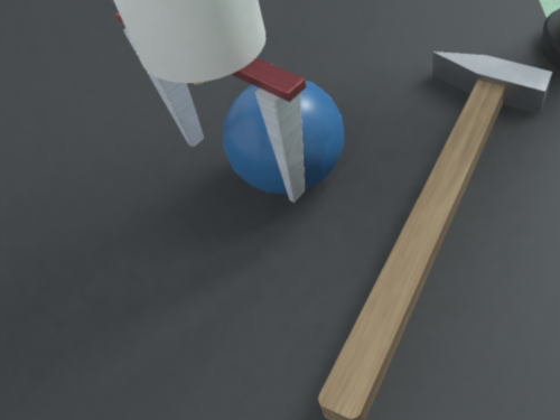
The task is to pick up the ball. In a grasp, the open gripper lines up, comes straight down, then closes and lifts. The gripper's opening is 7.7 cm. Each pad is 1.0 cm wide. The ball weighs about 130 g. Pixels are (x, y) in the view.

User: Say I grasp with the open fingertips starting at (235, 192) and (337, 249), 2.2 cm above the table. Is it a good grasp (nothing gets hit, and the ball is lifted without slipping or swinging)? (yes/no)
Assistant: no
